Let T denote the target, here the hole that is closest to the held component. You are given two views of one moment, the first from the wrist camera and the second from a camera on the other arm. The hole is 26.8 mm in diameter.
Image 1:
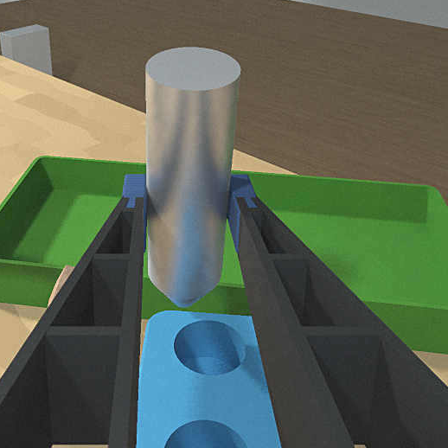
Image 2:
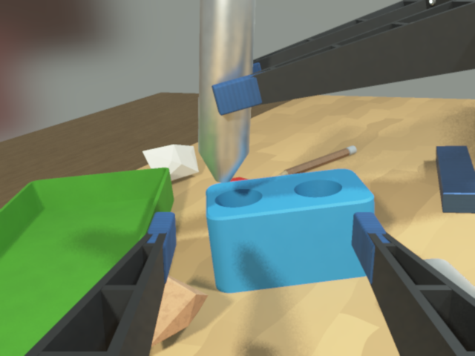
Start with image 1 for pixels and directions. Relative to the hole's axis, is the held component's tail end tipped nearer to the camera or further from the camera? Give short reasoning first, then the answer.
If it were straight, the held component would be seen about 48° from end-on
It's seen about 40° from end-on
Its tail end leans 48 - 40 = 8° nearer to the camera, so its tip points further from the camera
So: Nearer
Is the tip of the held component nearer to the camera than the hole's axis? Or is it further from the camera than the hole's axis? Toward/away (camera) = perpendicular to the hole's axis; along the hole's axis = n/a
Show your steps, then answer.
Image 1: tip at (183, 298), hole at (209, 346)
Image 2: tip at (222, 180), hole at (238, 197)
Let g be the gap along the axis, d the offset away from image 1's camera, and s the offset to the right in image 1
s ≈ -10.5 mm
In image 1 it looks 15.8 mm out along the axis: 0.7 g + 0.71 d + 0.02 s = 15.8
In image 2 it looks -7.2 mm across the axis (right is positive): -1.0 d - 0.03 s = -7.2
Solving: g = 15.2 mm, d = 7.5 mm
So: Further
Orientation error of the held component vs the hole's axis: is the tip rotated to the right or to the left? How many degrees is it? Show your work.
Tip at (183, 298)
50 mm back along its center line: (187, 195)
If it were straight, that would be at (186, 182)
The difference has a component of 2.2 px to the right
At about 3.03 px/mm, that's 2.2 / 3.03 = 0.7 mm
Its tail end leans asin(0.7 / 50) = 1° that way, so its tip points to the left
So: 1 deg left
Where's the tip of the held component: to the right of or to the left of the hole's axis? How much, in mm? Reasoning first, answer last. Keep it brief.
Tip at (183, 298), hole at (209, 346)
Gap along the axis ≈ 15.3 mm
Pushed straight in, it lands at (182, 329)
Its miss has a component of 27.8 px to the left
Scale that way ≈ 2.65 px/mm
Offset = 27.8 / 2.65 = 10.5 mm
So: 10.5 mm left
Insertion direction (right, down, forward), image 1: [0.00, 0.90, 0.43]
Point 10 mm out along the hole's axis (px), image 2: (236, 181)
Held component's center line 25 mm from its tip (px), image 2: (224, 134)
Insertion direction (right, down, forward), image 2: [0.11, 0.94, 0.34]
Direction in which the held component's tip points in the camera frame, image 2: [-0.03, 0.95, 0.32]
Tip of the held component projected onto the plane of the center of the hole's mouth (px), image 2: (226, 206)
